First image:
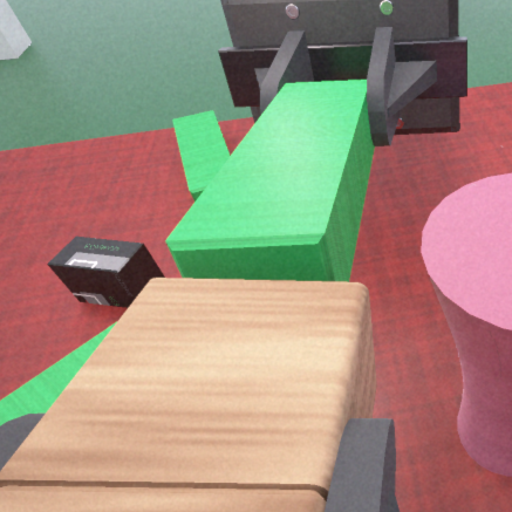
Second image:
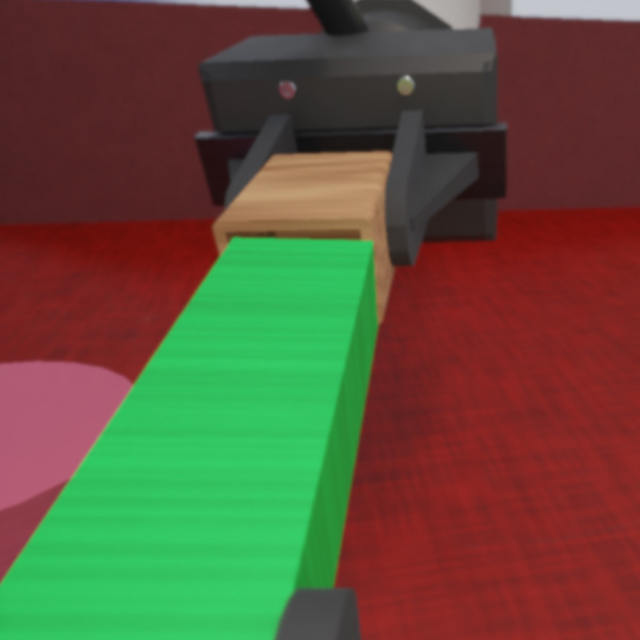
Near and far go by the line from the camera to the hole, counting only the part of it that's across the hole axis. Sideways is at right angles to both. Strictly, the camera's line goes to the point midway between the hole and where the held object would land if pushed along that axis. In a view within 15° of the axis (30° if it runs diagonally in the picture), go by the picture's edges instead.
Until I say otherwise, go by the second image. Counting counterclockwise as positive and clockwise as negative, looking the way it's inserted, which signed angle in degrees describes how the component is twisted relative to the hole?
-4°
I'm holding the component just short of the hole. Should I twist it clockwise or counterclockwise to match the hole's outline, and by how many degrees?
Counterclockwise, 4 degrees.
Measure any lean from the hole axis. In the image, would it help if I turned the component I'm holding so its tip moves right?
Yes
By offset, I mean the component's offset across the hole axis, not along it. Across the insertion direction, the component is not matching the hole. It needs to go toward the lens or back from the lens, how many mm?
Back from the lens, 5 mm.
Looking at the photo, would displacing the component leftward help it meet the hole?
Yes
